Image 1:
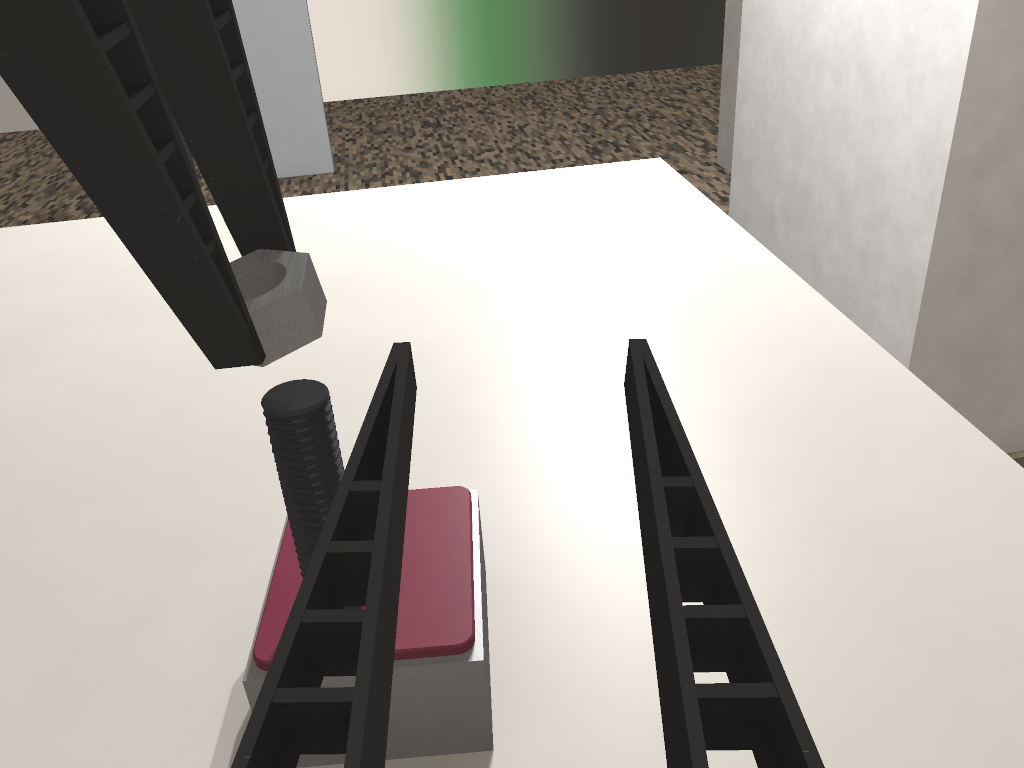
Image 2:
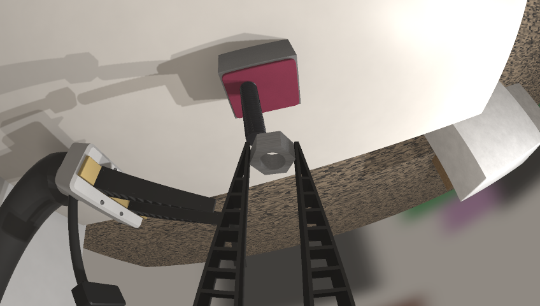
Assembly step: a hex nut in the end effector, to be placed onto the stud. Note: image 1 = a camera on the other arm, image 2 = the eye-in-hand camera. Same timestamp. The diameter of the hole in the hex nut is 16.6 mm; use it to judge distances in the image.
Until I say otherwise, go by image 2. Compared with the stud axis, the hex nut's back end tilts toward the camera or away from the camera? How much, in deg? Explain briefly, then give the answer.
Leading end at [272, 146]
10 mm back along its center line: [272, 157]
If it were straight, that would be at [274, 158]
The difference has a component of 1.1 px toward the camera
At about 0.89 px/mm, that's 1.1 / 0.89 = 1.2 mm
Its back end leans asin(1.2 / 10) = 7° that way, so its leading end points away from the camera
So: toward, 7 degrees

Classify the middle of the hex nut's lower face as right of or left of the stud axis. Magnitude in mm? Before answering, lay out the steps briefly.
Leading end at [272, 146], stud at [256, 140]
Gap along the axis ≈ 12.0 mm
Pushed straight on, it lands at [269, 132]
Its miss has a component of 13.6 px right
Scale that way ≈ 1.41 px/mm
Offset = 13.6 / 1.41 = 9.6 mm
So: right, 9.6 mm

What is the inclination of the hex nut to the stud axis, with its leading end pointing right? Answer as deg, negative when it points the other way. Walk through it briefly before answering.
Leading end at [272, 146]
10 mm back along its center line: [272, 157]
If it were straight, that would be at [274, 158]
The difference has a component of 2.3 px left
At about 1.57 px/mm, that's 2.3 / 1.57 = 1.5 mm
Its back end leans asin(1.5 / 10) = 9° that way, so its leading end points right
So: 9

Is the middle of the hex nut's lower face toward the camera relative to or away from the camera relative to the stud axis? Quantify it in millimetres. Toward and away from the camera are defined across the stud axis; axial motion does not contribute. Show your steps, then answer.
Image 2: leading end at [272, 146], stud at [256, 140]
Image 1: leading end at [271, 330], stud at [294, 394]
Let g be the gap along the axis, d the offset away from image 2's camera, and s the offset to the right in image 2
s ≈ 9.7 mm
In image 2 it looks 5.6 mm out along the axis: 0.77 g + 0.64 d - 0.02 s = 5.6
In image 1 it looks -2.1 mm across the axis (right is positive): 0.95 d + 0.31 s = -2.1
Solving: g = 12.0 mm, d = -5.4 mm
So: toward, 5.4 mm
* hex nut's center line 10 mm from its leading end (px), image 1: [255, 294]
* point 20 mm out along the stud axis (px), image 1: [277, 316]
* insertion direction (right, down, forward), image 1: [0.06, 0.86, 0.50]
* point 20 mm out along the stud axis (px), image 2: [260, 163]
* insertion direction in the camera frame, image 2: [-0.16, -0.79, 0.58]
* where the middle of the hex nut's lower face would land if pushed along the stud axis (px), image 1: [281, 375]

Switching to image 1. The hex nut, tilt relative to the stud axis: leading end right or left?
right

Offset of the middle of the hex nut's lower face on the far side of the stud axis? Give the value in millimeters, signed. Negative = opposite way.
10.9
